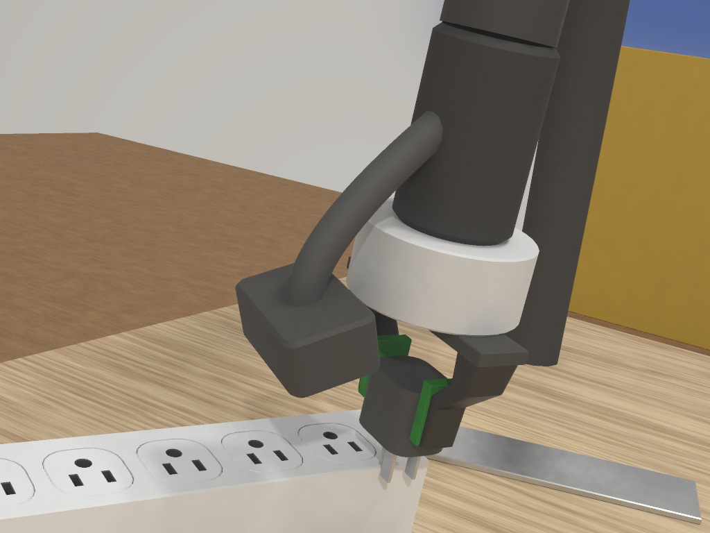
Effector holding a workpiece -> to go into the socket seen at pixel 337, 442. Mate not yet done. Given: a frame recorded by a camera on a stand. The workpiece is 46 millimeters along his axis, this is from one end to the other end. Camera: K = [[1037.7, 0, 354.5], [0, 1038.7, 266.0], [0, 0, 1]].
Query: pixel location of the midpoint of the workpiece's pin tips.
(391, 471)

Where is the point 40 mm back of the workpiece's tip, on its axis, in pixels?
(411, 388)

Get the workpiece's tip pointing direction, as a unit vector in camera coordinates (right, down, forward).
[-0.20, 0.93, 0.31]

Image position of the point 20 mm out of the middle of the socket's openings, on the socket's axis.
(346, 401)

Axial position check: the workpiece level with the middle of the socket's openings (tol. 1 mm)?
Yes

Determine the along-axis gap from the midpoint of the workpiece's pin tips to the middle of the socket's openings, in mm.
0.2 mm

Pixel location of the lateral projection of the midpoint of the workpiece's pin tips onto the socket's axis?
(337, 441)

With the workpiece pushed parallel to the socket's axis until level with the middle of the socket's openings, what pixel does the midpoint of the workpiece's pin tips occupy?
(390, 471)

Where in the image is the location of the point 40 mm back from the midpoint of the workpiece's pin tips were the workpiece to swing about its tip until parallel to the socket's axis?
(411, 388)

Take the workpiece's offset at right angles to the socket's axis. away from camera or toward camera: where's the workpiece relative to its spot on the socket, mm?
toward camera, 14.6 mm

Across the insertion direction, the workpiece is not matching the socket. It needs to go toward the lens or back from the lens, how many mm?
Back from the lens, 14.6 mm.

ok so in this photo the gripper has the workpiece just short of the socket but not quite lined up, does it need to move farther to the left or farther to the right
farther to the left

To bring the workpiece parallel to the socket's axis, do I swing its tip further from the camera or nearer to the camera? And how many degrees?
0 deg
